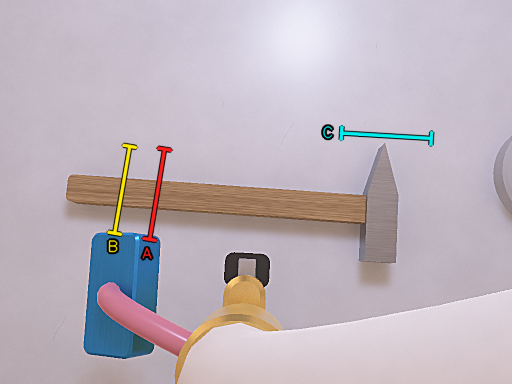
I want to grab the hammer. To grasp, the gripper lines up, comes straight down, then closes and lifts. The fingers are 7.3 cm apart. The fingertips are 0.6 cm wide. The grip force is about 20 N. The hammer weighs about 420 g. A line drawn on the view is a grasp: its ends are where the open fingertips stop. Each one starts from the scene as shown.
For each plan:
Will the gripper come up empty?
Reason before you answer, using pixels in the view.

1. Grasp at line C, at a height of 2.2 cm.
Open fingertips: (341, 133) and (431, 138)
Way in: clear.
Between the pads: nothing. They close 0.4 cm to the side of it.
Answer: Yes.

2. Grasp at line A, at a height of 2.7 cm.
Open fingertips: (149, 239) and (164, 149)
Way in: clear.
Between the pads: nothing. They close 0.8 cm short of it.
Answer: Yes.
